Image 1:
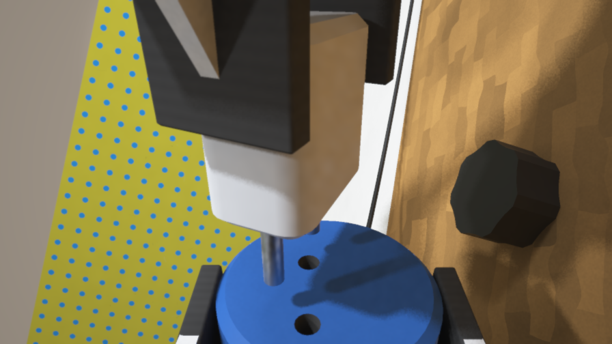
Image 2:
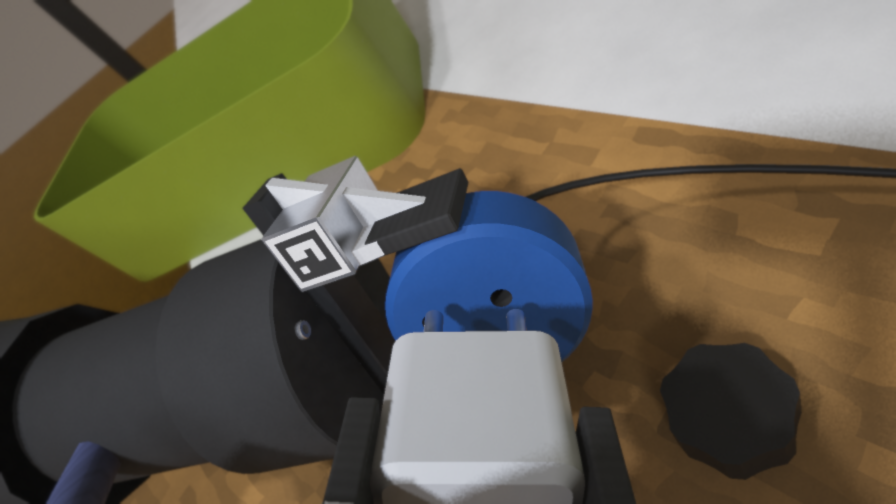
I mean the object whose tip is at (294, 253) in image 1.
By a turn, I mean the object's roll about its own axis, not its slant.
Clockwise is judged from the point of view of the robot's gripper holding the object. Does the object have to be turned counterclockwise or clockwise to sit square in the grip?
Clockwise

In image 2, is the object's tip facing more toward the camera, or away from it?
Away
